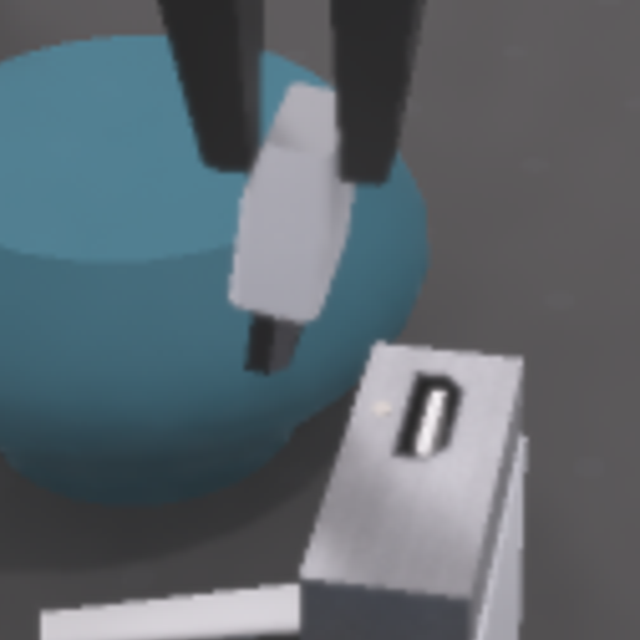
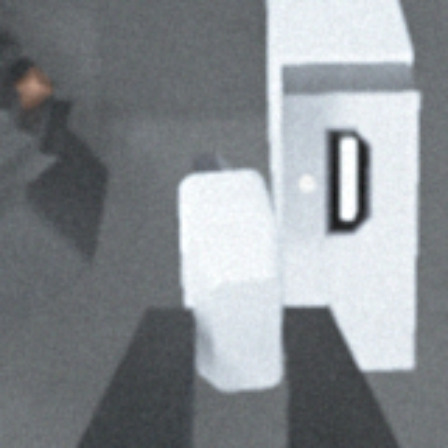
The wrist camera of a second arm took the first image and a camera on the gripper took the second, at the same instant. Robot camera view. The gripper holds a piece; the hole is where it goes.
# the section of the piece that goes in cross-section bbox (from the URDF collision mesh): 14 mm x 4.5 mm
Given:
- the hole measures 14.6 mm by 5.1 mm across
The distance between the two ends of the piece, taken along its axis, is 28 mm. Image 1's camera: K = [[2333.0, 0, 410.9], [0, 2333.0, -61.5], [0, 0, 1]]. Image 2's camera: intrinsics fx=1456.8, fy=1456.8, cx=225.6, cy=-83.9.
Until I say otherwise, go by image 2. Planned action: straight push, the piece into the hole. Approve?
Not yet. Tilt the piece's rear end 8 deg left, pivoting on its tip. Move the piece 17 mm right and 2 mm away from the camera. Then guide it straight in.
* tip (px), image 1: (278, 338)
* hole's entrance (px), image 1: (430, 416)
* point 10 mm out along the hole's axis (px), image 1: (431, 340)
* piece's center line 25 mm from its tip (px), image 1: (306, 145)
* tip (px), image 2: (213, 202)
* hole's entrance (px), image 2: (348, 182)
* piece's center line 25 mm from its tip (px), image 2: (242, 317)
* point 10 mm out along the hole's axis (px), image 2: (354, 221)
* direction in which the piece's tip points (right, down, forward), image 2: [-0.13, -0.30, 0.94]
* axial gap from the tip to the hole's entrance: 7 mm
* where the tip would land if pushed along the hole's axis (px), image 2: (214, 175)
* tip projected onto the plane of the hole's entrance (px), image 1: (279, 391)
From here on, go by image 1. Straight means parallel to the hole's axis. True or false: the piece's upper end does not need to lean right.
true
